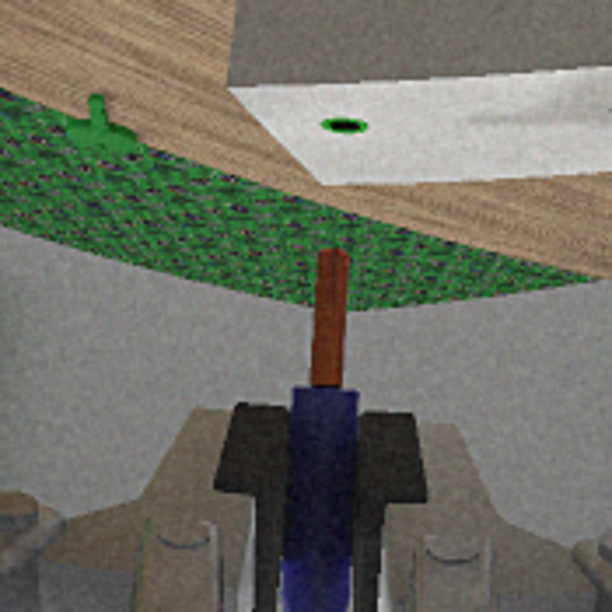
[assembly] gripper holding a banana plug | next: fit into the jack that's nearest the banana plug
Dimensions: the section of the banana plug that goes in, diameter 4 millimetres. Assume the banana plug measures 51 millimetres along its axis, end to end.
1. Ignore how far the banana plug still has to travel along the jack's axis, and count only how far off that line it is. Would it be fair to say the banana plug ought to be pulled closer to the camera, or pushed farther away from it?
pushed
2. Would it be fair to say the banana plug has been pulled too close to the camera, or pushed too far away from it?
pulled
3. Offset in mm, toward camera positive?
3 mm
